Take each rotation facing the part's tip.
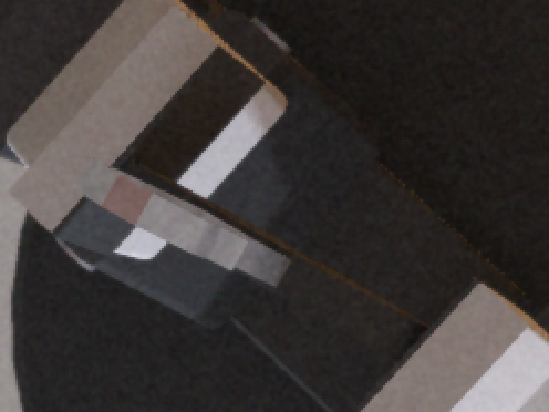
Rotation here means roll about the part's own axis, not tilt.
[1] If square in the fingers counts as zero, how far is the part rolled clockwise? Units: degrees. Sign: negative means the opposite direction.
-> -13
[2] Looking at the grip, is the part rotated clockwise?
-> No
